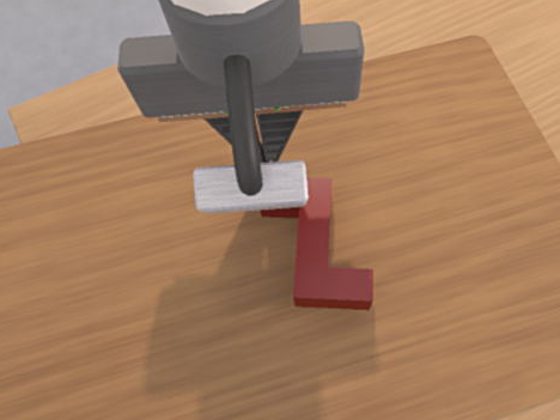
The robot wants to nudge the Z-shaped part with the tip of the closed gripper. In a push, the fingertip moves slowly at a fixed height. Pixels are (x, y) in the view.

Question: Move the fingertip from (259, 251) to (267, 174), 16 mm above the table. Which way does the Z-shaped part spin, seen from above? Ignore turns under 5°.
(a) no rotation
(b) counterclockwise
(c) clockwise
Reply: c
